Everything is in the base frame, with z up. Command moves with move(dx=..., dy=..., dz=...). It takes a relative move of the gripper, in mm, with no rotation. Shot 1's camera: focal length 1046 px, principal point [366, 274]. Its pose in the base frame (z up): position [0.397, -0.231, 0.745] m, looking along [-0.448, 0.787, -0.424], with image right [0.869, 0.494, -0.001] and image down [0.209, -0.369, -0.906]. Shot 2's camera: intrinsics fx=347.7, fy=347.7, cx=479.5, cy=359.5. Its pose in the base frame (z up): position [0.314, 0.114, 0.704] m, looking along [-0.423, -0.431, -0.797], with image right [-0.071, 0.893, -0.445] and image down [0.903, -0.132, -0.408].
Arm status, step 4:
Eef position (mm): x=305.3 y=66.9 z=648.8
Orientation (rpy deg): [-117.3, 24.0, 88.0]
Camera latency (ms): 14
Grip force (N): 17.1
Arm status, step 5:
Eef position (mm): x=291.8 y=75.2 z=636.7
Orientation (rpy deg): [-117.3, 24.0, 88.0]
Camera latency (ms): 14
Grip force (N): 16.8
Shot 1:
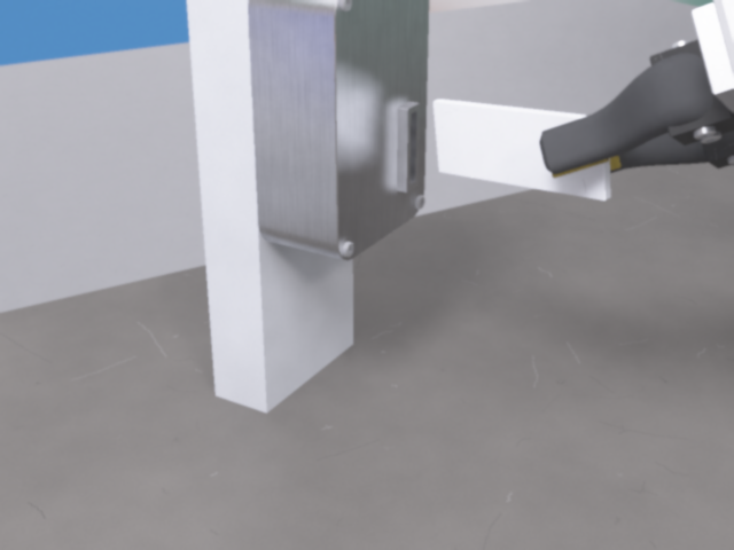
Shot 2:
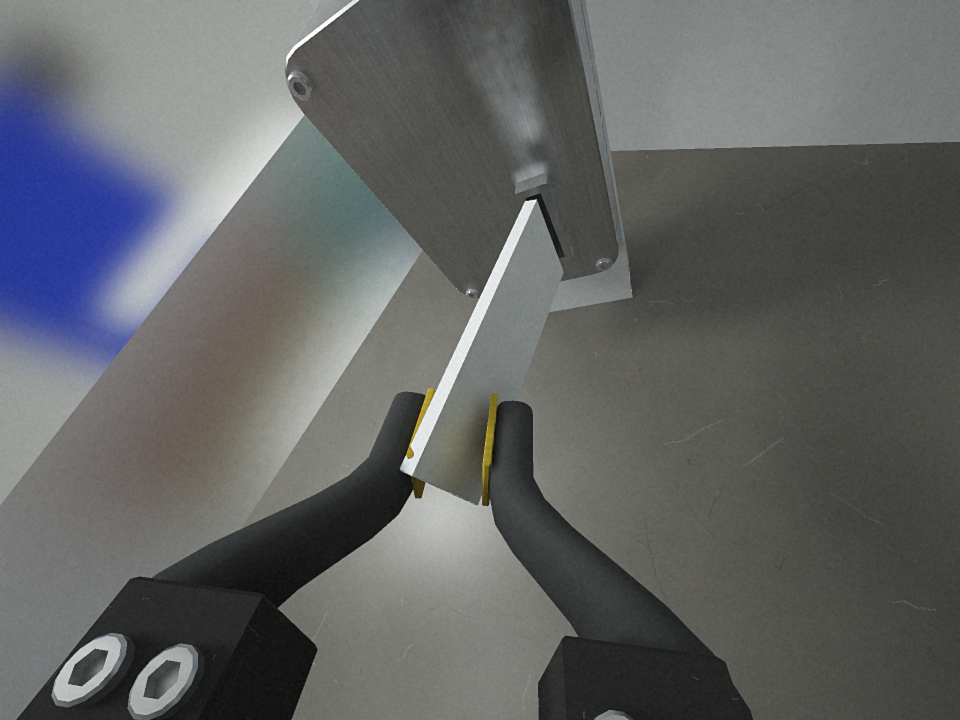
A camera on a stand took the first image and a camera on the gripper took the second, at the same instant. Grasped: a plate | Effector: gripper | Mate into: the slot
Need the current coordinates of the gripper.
x=291.8 y=75.2 z=636.7
